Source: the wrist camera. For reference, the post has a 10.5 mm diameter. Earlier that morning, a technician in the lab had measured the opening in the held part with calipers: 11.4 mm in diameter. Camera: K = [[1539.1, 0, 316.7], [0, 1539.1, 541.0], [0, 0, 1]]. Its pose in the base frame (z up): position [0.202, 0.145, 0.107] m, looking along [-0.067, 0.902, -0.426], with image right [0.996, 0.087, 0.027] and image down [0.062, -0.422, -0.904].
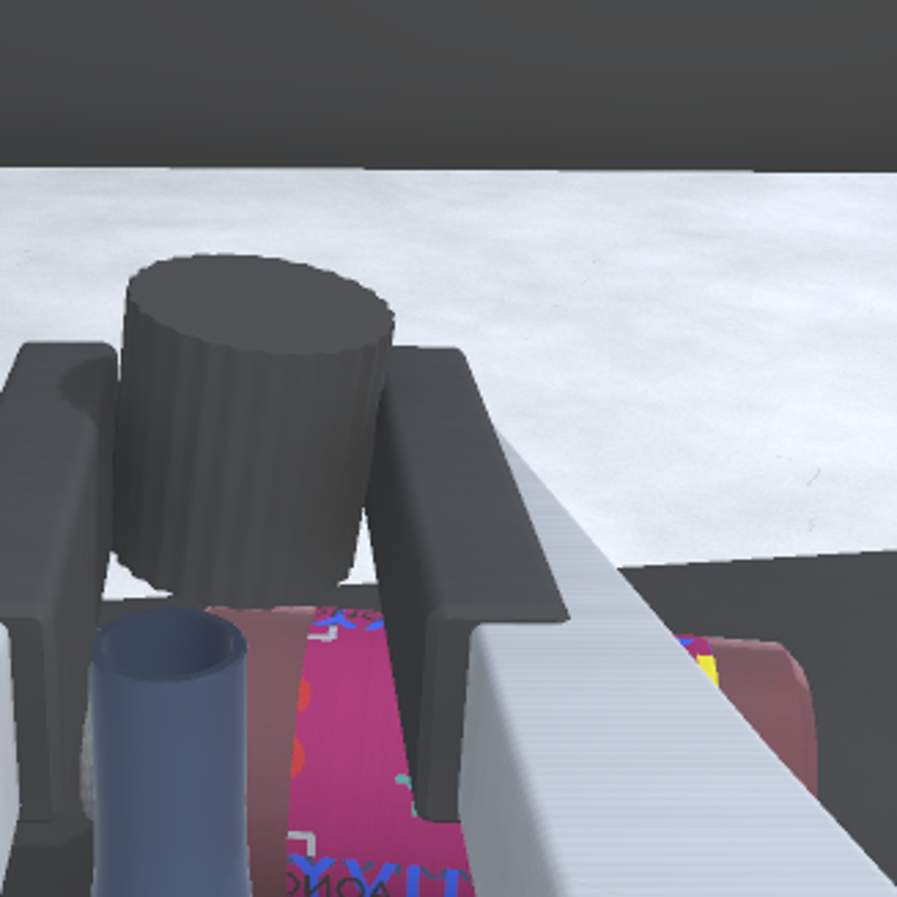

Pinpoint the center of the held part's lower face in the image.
[231, 543]

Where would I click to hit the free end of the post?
[167, 643]

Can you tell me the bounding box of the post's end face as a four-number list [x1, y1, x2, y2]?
[88, 606, 247, 683]

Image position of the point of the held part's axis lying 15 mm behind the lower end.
[257, 335]

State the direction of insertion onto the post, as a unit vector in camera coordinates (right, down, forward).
[-0.03, 0.90, 0.43]

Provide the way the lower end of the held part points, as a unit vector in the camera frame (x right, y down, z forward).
[-0.14, 0.86, 0.49]

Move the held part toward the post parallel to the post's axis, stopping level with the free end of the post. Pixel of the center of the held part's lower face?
[231, 612]

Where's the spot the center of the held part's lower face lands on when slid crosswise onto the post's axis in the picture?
[166, 571]

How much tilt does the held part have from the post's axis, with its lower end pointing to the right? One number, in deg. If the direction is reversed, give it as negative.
-6

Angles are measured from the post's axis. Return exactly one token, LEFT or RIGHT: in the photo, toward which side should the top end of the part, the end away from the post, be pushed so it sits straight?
LEFT

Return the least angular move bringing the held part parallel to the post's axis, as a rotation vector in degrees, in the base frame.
[-4, -7, 0]

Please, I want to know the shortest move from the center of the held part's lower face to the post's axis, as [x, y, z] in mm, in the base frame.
[-3.5, -4.9, 0.0]

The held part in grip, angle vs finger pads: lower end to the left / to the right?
Left

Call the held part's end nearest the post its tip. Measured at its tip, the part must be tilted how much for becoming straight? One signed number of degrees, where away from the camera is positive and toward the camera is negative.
-5°

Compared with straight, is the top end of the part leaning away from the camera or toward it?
Toward

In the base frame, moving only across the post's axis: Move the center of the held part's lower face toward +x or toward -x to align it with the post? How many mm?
-x, 3.5 mm

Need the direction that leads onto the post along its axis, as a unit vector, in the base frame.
[0.00, 0.00, -1.00]

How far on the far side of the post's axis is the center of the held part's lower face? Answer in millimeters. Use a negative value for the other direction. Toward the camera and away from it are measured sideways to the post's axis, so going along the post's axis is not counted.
4.2
